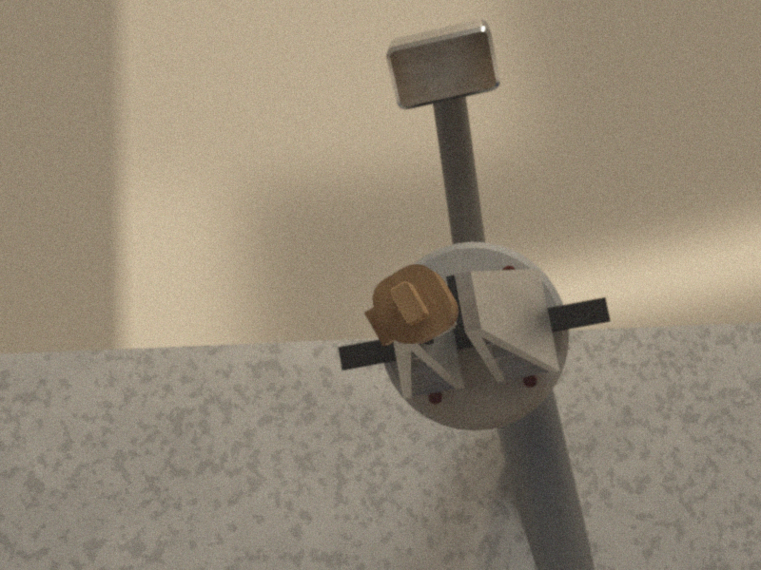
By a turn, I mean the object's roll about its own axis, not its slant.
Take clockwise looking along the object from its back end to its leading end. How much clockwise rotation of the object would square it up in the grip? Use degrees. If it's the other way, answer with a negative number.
-19
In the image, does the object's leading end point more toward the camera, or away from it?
Toward
